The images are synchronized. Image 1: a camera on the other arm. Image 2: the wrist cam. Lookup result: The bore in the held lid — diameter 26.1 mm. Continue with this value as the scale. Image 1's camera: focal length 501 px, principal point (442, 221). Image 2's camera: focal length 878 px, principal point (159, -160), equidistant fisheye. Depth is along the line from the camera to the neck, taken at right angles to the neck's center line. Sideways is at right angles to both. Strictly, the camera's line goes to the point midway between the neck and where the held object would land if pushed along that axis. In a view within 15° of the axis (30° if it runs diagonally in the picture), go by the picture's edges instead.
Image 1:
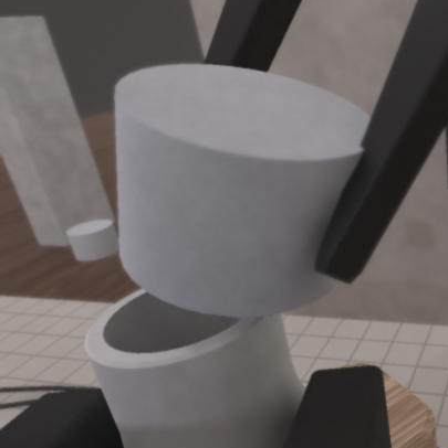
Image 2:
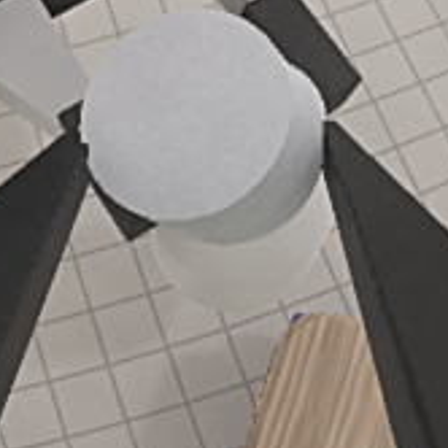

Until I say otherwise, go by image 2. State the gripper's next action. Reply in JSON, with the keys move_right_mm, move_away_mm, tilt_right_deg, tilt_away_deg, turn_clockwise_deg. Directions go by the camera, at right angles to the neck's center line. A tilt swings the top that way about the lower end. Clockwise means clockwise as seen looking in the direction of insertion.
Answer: {"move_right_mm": 3.0, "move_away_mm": 8.8, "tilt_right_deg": 19, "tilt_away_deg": 8, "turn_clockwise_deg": 0}

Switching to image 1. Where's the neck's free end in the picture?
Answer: (185, 308)

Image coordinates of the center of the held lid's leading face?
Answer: (243, 247)

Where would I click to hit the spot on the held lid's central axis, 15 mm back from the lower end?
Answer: (253, 153)

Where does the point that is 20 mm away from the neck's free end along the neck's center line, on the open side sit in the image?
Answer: (143, 172)

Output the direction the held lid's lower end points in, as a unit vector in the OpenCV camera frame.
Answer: [-0.27, 0.84, 0.46]

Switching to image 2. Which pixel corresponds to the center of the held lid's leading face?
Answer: (230, 150)

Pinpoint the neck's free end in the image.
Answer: (253, 118)

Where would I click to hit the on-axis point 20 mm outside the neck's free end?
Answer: (260, 64)

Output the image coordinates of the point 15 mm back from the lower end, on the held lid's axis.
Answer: (198, 124)

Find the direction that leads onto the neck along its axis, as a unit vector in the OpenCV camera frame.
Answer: [0.04, 0.66, 0.75]

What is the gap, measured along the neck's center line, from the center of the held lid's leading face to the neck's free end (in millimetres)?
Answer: 7

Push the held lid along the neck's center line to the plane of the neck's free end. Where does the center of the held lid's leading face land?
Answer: (228, 165)

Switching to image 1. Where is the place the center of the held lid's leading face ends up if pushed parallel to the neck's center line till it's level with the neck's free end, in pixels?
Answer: (253, 286)
